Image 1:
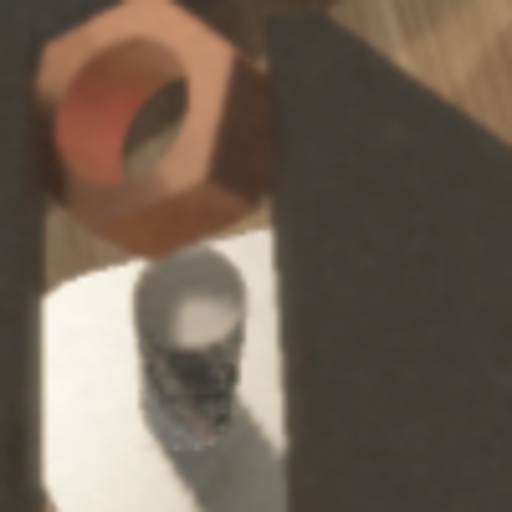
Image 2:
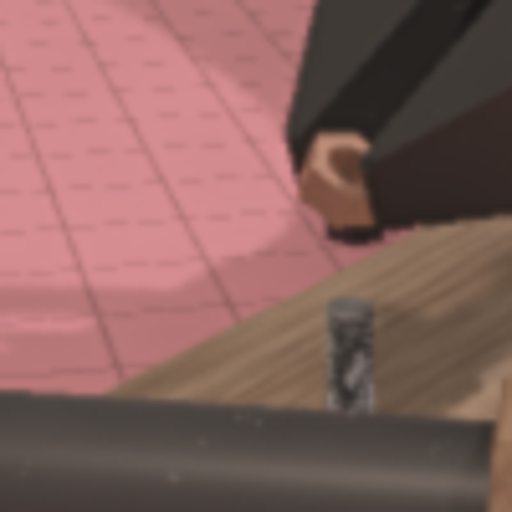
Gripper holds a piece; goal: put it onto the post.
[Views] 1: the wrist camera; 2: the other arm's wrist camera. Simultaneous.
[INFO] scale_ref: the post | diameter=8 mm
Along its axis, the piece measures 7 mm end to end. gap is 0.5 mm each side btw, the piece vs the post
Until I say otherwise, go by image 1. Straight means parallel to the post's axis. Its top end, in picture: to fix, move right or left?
right

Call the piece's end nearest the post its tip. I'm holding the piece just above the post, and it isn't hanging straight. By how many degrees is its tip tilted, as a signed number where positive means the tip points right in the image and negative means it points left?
31°

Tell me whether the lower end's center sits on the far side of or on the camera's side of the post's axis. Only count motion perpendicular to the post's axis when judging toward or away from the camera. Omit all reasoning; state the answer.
far side

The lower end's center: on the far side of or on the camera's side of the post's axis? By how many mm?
far side, 3.4 mm
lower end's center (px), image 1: x=184, y=145
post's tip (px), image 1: x=189, y=295
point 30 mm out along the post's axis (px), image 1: x=190, y=126
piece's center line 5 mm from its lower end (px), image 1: x=139, y=119
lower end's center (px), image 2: x=337, y=197
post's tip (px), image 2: x=350, y=305
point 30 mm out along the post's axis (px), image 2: x=352, y=124
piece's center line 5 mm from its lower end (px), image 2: x=349, y=174
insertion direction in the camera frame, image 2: [-0.01, 0.92, 0.39]
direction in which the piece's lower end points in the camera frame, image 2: [-0.39, 0.65, 0.65]
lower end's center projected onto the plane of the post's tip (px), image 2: x=336, y=310
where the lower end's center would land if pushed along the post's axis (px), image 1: x=184, y=249

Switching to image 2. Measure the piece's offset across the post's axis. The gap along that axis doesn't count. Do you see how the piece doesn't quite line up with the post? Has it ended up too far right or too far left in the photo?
It's ended up too far left.

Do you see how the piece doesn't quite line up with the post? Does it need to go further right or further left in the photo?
It needs to go further right.
